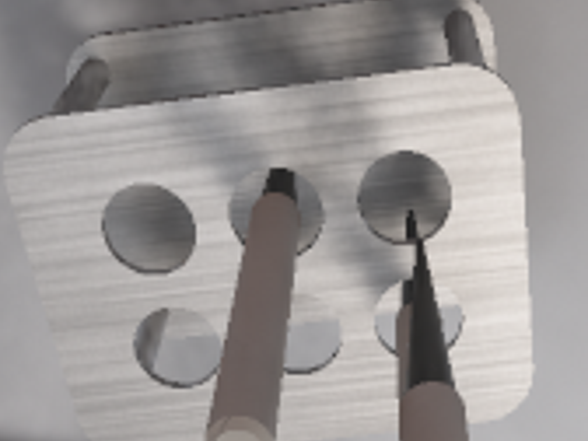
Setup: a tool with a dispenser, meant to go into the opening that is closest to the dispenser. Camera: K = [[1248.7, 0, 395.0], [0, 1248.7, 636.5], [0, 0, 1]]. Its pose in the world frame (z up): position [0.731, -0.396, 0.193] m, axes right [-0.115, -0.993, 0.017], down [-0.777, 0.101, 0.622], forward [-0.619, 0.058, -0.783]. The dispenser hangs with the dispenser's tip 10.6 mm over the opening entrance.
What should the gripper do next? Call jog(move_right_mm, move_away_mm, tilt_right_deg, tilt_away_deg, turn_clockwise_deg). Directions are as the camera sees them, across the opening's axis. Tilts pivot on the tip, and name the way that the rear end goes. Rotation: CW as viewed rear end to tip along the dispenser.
jog(-1.5, -2.4, 0, -1, 0)

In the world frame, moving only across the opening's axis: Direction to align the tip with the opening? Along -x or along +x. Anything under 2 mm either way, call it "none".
+x

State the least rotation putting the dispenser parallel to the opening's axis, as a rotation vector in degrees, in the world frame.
[0, 1, 0]

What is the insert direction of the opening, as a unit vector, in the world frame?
[0.00, 0.00, -1.00]

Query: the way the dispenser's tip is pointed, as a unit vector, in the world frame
[0.01, 0.00, -1.00]
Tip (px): (419, 244)
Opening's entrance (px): (404, 199)
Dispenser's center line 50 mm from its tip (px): (433, 432)
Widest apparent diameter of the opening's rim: 95 px
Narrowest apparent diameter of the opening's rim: 94 px
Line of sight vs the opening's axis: 19°
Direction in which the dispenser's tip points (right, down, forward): [-0.01, -0.63, 0.78]
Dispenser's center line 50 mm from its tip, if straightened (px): (435, 427)
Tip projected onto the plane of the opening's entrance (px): (417, 215)
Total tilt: 1°
